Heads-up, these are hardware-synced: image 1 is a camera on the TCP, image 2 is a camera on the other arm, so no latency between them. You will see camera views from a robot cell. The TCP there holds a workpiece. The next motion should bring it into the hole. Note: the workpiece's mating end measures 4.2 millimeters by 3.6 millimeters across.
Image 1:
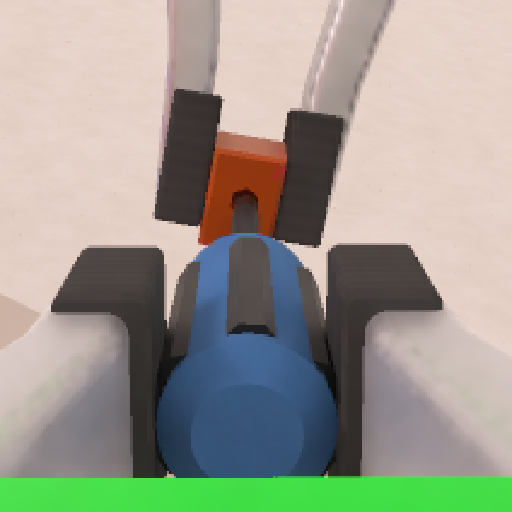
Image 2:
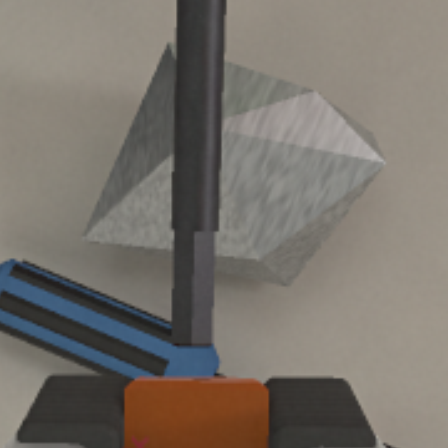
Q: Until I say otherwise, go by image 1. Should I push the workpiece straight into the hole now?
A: No. Swing the workpiece's rear end 4° down in the image, pivoting on its leading end. Then push it straight in.
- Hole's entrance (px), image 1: [244, 202]
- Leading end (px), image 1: [245, 206]
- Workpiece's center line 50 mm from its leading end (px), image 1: [246, 268]
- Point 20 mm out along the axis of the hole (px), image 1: [244, 232]
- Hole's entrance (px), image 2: [193, 379]
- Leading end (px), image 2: [191, 346]
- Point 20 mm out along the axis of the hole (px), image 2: [196, 148]
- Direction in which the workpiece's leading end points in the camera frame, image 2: [-0.02, 0.98, 0.19]
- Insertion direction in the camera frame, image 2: [-0.01, 0.99, 0.12]
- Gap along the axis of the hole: 2.9 mm
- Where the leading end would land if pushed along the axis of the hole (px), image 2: [191, 379]
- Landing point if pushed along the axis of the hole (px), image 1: [245, 202]
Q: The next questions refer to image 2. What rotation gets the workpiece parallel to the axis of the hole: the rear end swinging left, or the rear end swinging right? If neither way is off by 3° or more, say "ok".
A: ok
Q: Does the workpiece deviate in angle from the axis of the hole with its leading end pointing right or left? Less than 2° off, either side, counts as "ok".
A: ok
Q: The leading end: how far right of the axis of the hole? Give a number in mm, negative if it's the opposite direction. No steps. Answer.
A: -0.2
